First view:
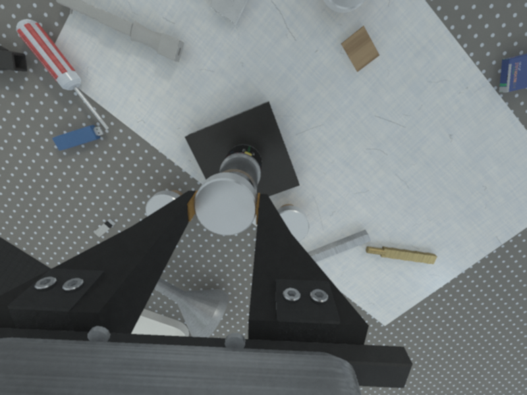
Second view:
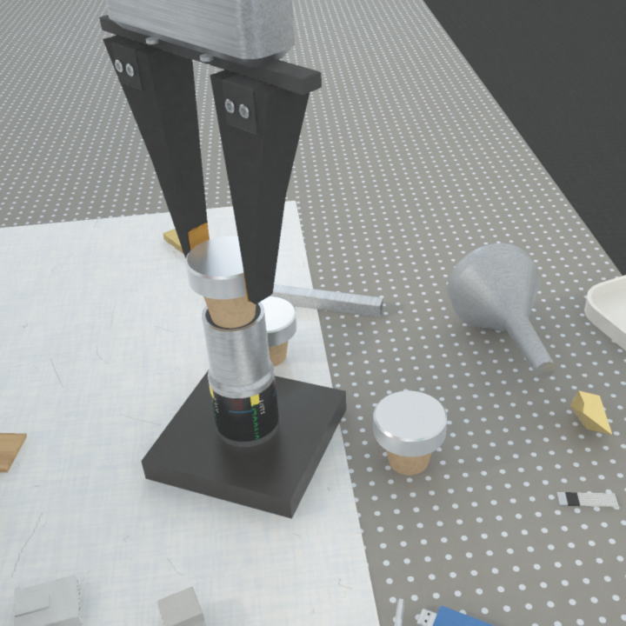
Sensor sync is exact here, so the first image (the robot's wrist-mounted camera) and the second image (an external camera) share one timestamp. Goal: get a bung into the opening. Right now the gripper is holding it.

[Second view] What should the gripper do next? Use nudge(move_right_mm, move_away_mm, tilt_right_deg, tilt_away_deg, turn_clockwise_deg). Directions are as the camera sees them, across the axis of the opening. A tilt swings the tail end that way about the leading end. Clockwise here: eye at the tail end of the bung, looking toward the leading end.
nudge(0.0, 2.4, 0, 0, 0)
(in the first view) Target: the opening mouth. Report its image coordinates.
[234, 190]
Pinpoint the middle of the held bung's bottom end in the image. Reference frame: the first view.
[232, 188]
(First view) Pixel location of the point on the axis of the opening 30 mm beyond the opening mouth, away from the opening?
[229, 208]
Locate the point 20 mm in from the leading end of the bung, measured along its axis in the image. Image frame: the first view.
[228, 199]
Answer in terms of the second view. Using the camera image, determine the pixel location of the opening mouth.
[233, 312]
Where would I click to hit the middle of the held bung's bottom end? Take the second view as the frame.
[233, 315]
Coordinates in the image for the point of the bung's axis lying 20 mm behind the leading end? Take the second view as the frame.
[228, 280]
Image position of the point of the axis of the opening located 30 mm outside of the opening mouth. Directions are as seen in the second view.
[226, 260]
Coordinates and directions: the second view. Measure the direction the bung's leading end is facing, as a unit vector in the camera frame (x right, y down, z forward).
[0.04, 0.81, 0.59]
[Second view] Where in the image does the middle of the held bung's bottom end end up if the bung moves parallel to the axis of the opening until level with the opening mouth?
[233, 315]
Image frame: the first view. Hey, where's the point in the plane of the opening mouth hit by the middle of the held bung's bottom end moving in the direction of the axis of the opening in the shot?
[232, 188]
